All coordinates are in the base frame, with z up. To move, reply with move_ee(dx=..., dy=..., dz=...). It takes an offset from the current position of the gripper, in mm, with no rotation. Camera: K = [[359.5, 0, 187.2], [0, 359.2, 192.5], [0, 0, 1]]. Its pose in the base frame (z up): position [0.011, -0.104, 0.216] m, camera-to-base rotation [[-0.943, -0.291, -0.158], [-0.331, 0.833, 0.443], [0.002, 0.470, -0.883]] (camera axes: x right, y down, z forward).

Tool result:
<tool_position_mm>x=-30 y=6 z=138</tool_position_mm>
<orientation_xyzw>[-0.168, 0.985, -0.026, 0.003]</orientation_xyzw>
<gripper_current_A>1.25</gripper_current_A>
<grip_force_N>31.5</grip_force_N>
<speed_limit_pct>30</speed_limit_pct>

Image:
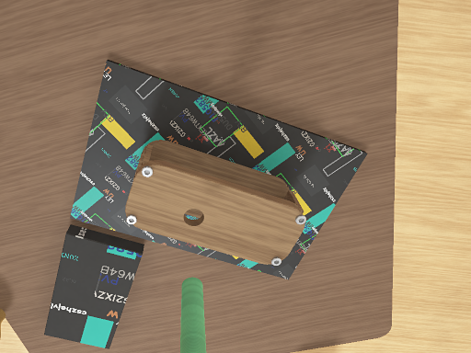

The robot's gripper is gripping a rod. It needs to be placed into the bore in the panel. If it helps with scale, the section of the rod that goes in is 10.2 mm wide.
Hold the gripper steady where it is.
move_ee(dx=0, dy=0, dz=0)
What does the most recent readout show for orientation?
[-0.168, 0.985, -0.026, 0.003]
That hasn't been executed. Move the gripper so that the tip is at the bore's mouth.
move_ee(dx=4, dy=-14, dz=-38)
